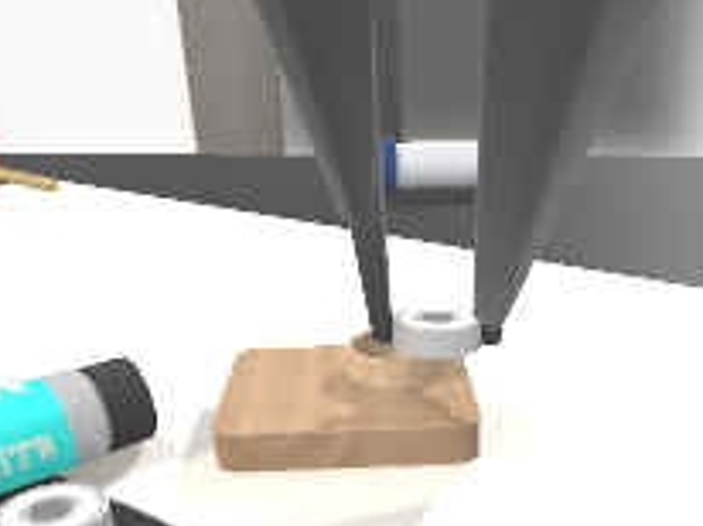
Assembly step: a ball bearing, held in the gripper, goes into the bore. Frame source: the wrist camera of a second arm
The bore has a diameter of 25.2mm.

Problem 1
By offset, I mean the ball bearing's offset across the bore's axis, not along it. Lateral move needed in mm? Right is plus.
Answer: -11.9 mm
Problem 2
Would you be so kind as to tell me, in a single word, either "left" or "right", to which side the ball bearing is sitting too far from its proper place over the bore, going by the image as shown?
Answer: right
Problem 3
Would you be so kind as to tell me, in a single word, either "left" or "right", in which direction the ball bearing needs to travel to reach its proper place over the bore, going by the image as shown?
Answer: left
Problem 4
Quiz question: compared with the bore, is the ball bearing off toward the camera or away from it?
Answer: Toward it
